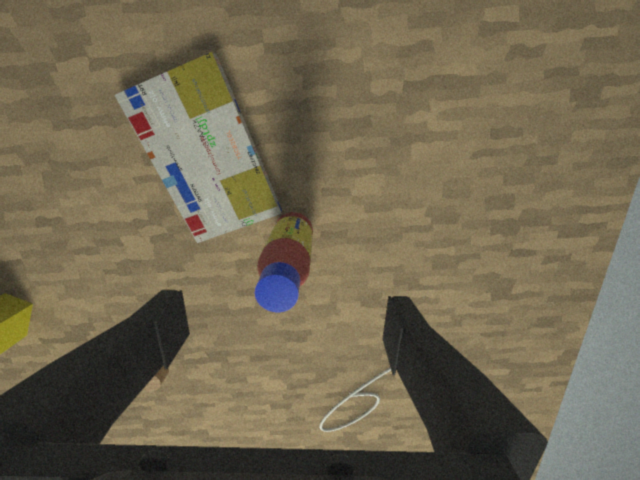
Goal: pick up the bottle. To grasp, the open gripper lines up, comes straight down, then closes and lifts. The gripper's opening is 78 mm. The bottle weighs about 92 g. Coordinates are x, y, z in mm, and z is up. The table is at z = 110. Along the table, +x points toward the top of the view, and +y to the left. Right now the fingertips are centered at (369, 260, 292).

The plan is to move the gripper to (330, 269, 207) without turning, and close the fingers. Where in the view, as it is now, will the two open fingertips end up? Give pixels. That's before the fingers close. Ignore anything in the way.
(236, 284) and (343, 287)

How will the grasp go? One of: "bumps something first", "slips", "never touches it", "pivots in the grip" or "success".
success

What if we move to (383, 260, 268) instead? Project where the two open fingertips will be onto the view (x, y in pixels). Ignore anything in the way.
(205, 254) and (376, 259)

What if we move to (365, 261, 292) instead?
(187, 321) and (383, 327)

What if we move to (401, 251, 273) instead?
(216, 219) and (404, 224)

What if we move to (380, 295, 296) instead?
(81, 293) and (294, 299)

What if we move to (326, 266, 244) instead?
(225, 323) and (352, 327)

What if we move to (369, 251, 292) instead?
(210, 312) and (408, 318)

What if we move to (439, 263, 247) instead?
(199, 121) and (371, 126)

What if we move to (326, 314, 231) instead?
(157, 309) and (277, 312)
